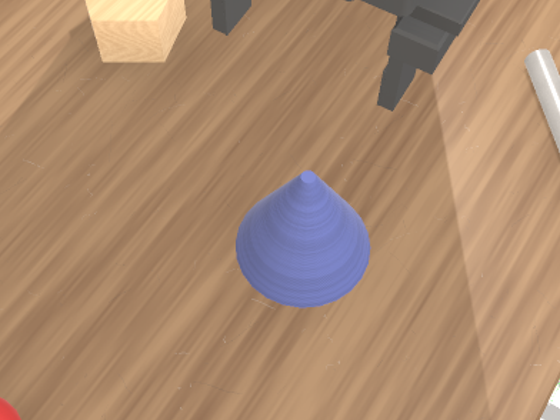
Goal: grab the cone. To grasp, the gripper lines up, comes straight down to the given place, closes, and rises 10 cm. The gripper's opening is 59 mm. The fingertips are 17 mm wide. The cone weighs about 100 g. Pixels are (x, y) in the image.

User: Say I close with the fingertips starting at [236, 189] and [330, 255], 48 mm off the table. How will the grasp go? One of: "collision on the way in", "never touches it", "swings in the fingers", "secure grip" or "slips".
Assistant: slips
